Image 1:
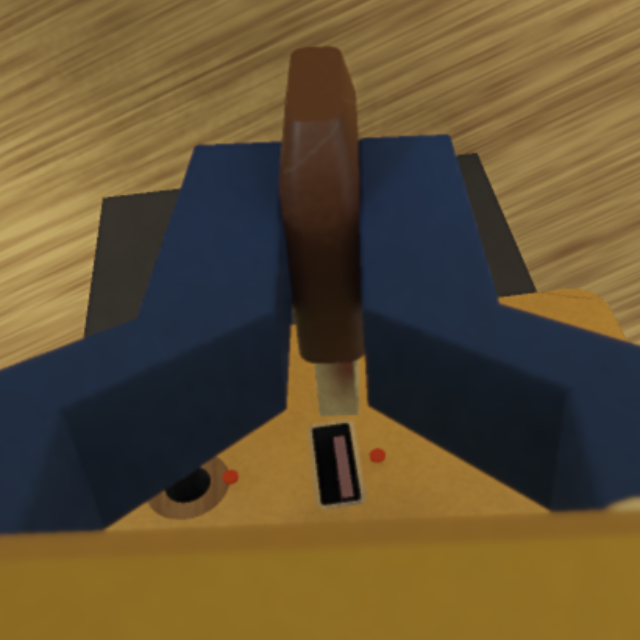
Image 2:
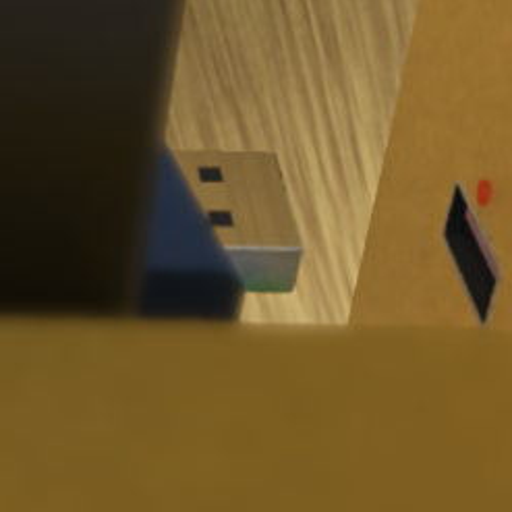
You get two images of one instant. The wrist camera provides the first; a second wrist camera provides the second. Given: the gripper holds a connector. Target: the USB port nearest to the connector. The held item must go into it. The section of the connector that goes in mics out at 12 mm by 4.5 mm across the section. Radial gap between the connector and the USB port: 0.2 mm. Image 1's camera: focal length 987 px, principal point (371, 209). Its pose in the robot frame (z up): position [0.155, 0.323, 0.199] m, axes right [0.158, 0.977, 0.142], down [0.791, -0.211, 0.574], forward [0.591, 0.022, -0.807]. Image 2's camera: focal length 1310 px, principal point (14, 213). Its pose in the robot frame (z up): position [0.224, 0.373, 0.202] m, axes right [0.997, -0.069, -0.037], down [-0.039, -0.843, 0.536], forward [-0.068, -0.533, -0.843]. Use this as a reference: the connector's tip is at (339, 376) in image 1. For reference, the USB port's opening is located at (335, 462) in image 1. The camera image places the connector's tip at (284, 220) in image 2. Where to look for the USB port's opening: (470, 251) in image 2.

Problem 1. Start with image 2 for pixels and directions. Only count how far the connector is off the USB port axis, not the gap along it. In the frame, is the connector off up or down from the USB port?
up
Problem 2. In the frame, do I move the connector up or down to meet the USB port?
down
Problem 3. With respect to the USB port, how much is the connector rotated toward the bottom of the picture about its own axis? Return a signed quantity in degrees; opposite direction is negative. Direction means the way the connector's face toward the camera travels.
7
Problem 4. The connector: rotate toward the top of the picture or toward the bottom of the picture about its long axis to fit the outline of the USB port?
up
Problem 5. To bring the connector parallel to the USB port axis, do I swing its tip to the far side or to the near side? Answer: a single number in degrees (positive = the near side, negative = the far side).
3
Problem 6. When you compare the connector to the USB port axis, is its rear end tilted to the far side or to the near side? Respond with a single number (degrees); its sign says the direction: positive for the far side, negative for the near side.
-3
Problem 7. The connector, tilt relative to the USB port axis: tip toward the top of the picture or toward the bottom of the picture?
up
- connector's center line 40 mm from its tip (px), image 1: (315, 85)
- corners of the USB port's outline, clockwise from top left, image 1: (311, 427), (349, 422), (362, 500), (320, 506)
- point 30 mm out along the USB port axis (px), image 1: (316, 278)
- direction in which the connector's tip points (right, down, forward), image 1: [0.03, 0.77, 0.64]
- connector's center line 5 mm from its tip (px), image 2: (220, 219)
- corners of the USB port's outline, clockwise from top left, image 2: (457, 181), (500, 271), (484, 326), (443, 233)
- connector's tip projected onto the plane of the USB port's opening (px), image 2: (473, 230)
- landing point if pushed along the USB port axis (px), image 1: (347, 457)
